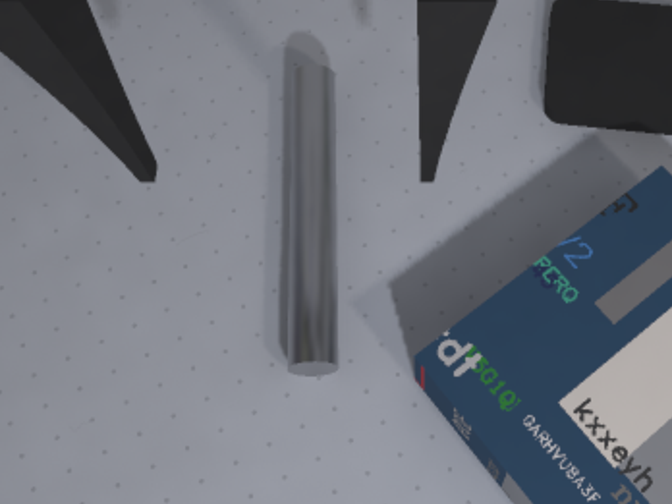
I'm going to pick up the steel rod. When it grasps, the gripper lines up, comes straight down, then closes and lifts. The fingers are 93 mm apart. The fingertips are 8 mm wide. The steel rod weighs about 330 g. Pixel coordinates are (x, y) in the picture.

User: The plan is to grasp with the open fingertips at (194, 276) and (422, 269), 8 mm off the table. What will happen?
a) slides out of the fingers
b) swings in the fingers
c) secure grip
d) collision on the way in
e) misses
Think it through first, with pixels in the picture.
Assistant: Way in: clear.
The fingers overlap it by 12 mm from their tips.
Width at the pads: 19 mm
Once gripped, the pads press on it head-on.
Weight: about 330 g
Center of mass: (313, 211), 27 mm horizontally from the middle of where it's gripped
The pads can hold that.
Answer: c
